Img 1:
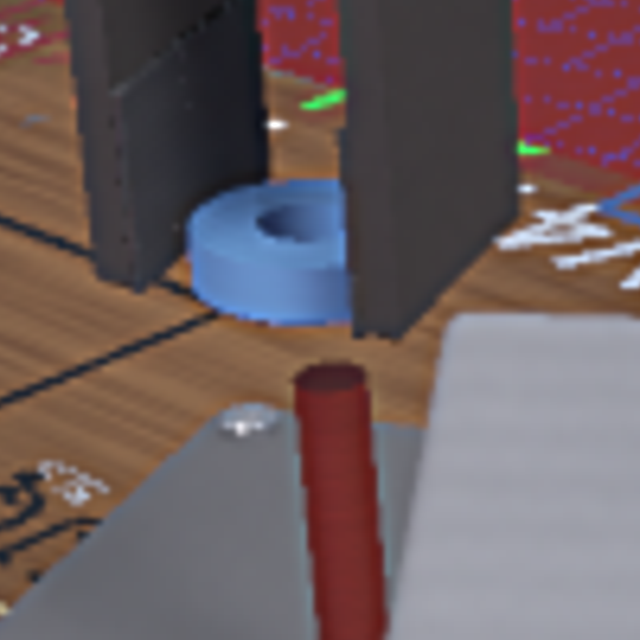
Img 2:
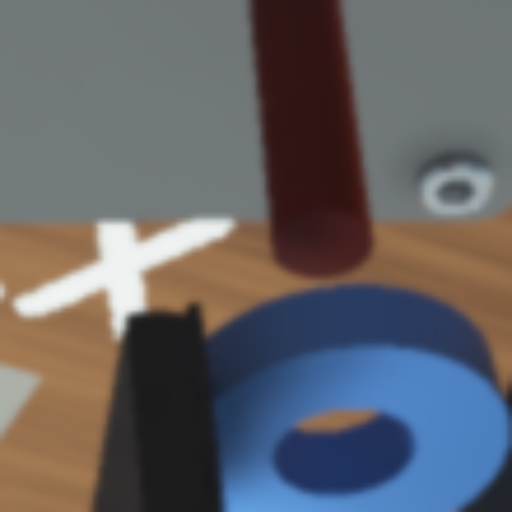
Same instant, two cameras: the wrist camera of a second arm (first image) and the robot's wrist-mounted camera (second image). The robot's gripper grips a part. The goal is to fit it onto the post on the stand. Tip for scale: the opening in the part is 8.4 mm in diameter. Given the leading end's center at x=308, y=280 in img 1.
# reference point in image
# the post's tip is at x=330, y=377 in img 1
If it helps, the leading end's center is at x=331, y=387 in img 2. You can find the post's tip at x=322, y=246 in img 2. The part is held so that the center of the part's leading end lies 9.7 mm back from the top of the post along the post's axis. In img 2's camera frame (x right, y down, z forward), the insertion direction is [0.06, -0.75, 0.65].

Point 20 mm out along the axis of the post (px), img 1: x=311, y=152
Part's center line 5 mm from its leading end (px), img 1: x=307, y=223
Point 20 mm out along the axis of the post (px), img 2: x=352, y=505
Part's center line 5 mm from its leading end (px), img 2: x=343, y=452
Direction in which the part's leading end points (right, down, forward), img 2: [0.00, -0.74, 0.67]
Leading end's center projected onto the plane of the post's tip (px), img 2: x=317, y=269
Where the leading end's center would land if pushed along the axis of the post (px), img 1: x=318, y=387
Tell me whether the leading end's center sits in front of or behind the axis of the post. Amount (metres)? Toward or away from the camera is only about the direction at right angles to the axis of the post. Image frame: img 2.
0.0022 m behind
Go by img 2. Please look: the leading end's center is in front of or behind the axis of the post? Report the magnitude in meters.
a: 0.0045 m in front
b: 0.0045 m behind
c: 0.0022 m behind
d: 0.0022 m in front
c
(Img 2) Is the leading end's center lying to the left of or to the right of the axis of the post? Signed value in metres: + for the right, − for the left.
-0.0005
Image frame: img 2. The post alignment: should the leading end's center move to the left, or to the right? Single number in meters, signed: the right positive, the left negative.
0.0005
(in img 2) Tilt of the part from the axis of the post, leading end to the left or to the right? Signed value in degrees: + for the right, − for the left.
-4
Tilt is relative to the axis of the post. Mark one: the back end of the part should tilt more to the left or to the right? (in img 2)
left
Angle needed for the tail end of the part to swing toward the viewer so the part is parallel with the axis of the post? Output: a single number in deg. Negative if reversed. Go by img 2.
-1
